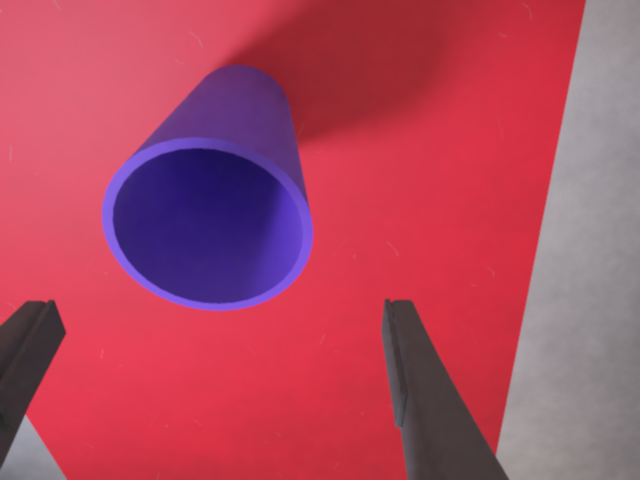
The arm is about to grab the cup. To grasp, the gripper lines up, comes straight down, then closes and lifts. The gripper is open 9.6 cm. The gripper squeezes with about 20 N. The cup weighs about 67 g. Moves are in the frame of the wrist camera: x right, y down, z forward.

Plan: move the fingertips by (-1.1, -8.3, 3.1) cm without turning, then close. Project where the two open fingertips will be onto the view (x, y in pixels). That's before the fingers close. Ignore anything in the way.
(73, 71) and (341, 72)

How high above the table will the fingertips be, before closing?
6.5 cm

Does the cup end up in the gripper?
No

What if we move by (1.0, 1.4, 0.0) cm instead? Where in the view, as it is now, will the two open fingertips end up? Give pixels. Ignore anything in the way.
(95, 363) and (416, 361)

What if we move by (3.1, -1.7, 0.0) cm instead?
(165, 259) and (485, 259)

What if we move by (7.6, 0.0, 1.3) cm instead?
(317, 310) and (612, 309)
